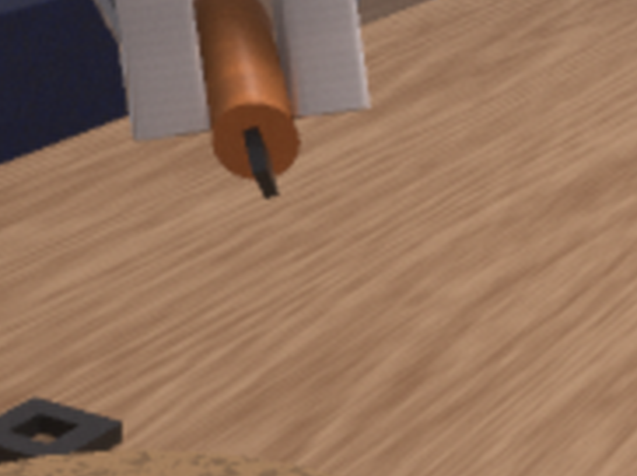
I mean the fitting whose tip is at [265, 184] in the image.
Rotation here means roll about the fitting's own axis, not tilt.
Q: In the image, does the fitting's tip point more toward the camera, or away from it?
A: toward
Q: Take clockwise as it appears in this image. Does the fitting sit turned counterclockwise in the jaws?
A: yes
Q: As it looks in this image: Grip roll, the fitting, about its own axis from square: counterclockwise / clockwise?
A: counterclockwise
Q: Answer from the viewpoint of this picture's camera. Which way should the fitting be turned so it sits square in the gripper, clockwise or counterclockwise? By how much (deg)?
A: clockwise, 15.1°
